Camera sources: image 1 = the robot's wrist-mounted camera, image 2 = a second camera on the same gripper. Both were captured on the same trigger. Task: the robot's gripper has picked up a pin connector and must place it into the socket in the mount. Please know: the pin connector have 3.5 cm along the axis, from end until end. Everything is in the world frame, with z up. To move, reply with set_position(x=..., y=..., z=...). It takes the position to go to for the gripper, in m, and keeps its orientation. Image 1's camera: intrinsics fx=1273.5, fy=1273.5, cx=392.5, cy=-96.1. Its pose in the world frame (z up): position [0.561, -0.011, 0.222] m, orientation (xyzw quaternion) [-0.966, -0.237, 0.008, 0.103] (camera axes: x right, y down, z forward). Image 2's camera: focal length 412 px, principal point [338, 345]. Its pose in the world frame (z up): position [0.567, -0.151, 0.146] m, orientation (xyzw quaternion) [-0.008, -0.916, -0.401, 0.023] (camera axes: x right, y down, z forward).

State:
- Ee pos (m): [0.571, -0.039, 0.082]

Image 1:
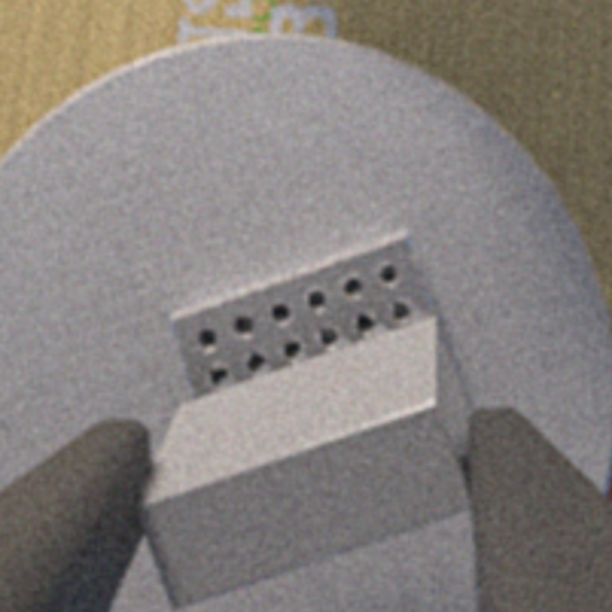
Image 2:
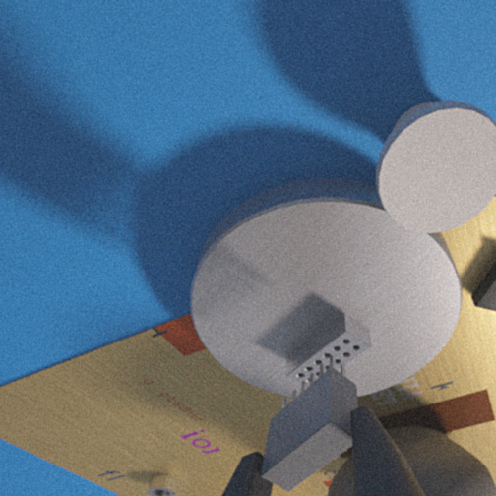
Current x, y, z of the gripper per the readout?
[0.571, -0.039, 0.082]
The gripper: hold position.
set_position(x=0.571, y=-0.039, z=0.082)
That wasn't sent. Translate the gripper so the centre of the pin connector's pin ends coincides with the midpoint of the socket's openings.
set_position(x=0.566, y=-0.037, z=0.071)
